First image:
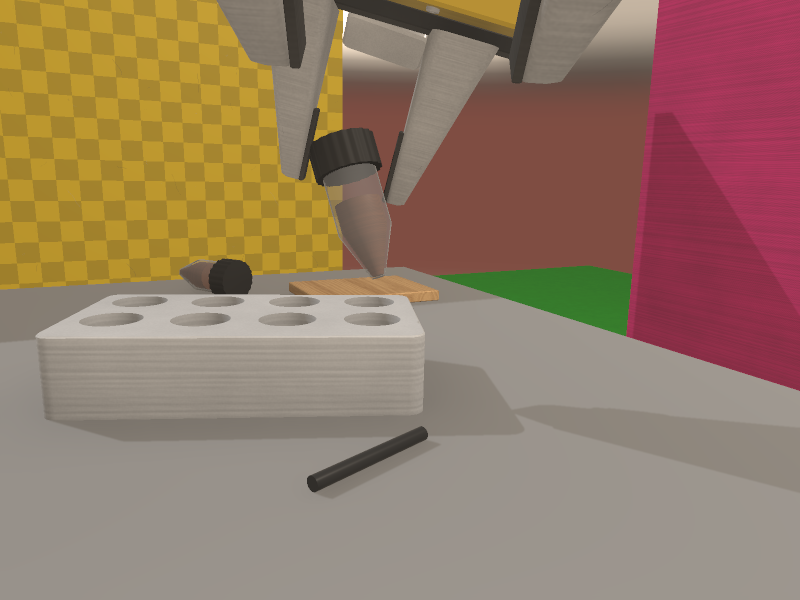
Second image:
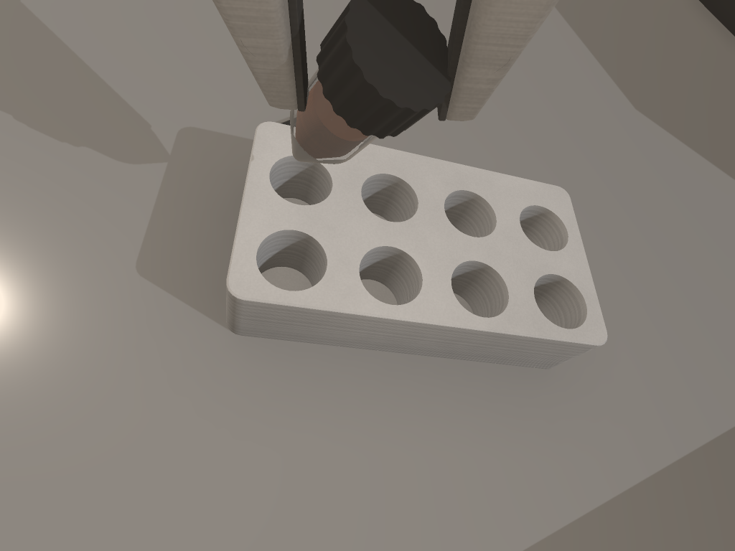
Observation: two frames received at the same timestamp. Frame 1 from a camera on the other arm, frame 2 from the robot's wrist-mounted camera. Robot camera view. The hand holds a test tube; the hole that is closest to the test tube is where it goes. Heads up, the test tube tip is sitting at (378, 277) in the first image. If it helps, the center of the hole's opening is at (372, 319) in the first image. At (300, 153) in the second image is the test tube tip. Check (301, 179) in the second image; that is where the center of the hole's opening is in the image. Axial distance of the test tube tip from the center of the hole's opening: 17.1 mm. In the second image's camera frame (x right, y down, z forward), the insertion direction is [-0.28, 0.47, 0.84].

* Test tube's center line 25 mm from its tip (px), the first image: (362, 220)
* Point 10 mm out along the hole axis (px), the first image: (372, 295)
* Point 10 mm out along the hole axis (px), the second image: (305, 161)
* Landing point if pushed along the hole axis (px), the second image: (293, 185)
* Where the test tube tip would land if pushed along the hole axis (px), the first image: (378, 316)
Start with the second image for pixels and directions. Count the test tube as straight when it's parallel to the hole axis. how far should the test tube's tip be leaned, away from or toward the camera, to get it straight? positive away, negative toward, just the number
-15.7°
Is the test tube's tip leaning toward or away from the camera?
It's leaning away from the camera.
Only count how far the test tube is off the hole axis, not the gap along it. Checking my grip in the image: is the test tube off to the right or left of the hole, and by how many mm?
Left, 2.4 mm
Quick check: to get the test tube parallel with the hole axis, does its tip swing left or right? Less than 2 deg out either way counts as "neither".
Right
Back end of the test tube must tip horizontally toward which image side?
Left
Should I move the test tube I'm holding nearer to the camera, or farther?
I should move it farther.
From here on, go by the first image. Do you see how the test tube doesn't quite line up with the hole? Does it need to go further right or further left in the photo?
It needs to go further left.
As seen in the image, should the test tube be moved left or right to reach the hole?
Left
